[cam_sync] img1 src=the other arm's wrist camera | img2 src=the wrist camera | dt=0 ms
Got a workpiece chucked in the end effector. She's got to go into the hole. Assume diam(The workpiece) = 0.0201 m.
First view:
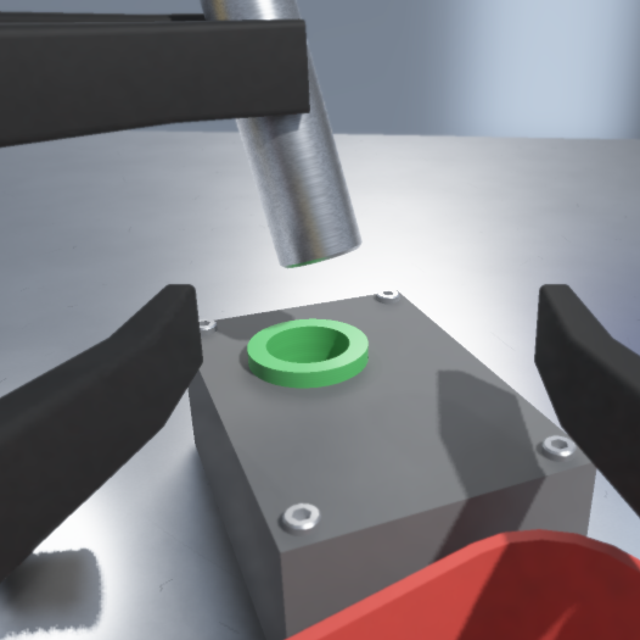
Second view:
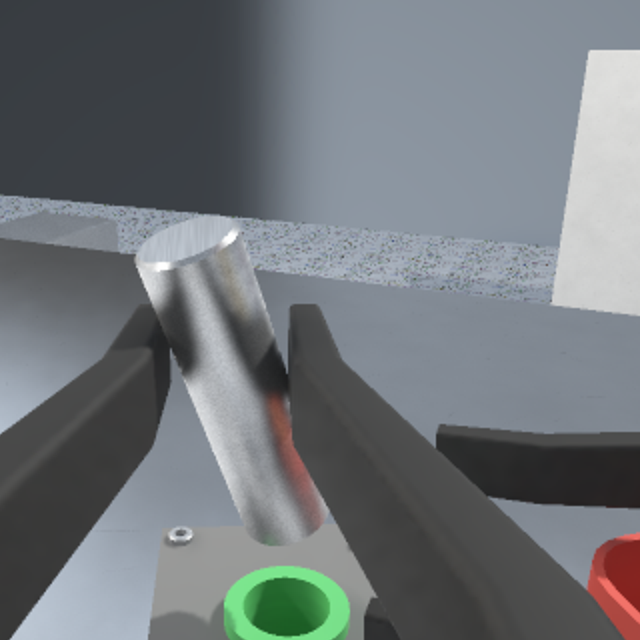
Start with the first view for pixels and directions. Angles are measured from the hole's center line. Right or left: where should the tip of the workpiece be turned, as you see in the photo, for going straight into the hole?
left
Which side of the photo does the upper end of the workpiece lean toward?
The left.
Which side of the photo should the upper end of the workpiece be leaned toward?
The right.
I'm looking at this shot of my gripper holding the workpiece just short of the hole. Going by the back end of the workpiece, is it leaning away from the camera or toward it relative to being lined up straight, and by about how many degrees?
Away from the camera, 14°
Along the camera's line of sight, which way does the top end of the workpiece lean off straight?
Away from the camera
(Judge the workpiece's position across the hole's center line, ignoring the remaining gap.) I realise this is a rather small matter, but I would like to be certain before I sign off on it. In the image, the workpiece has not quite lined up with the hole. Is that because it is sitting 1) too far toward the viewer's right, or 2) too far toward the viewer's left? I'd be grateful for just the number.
1
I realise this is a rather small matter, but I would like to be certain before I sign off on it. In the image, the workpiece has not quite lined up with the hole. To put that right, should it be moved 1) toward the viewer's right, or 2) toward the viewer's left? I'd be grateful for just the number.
2
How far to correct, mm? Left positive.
4.2 mm
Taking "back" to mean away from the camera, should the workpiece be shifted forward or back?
forward
